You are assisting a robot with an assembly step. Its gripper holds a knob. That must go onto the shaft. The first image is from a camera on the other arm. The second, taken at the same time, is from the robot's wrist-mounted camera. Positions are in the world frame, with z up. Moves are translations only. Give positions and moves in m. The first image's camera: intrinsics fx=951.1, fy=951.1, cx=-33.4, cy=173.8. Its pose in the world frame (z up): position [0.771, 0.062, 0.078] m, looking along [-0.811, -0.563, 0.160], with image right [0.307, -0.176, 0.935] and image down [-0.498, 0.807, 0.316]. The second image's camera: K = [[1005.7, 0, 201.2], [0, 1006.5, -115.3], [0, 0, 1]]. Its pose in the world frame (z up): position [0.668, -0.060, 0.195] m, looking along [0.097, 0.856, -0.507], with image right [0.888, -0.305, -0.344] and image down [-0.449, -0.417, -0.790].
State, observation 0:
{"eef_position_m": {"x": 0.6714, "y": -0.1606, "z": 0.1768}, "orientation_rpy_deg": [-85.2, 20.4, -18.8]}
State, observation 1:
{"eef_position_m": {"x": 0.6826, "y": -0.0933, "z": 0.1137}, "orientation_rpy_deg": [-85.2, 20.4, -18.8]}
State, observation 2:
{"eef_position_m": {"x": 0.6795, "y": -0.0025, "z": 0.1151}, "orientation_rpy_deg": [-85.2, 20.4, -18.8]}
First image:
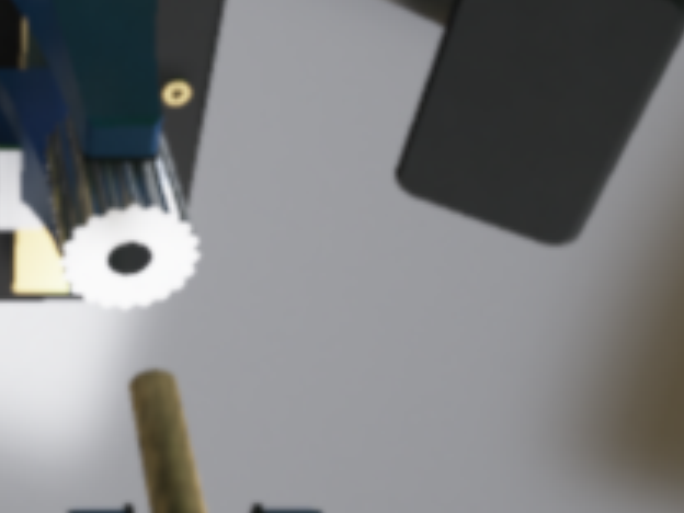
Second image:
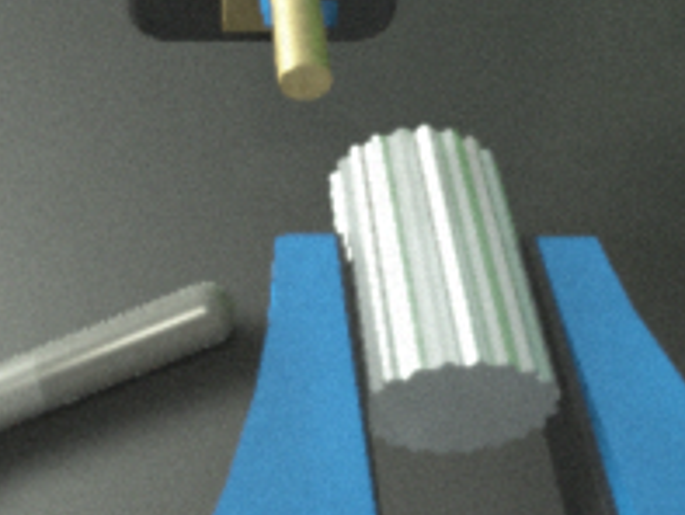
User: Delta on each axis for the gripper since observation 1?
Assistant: {"x": -0.0031, "y": 0.0908, "z": 0.0014}
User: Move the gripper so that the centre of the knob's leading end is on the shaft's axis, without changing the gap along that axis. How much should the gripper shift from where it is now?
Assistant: {"x": -0.0079, "y": 0.0025, "z": 0.0054}
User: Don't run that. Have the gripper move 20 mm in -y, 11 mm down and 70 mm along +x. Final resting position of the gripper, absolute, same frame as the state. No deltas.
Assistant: {"x": 0.7495, "y": -0.0225, "z": 0.1041}
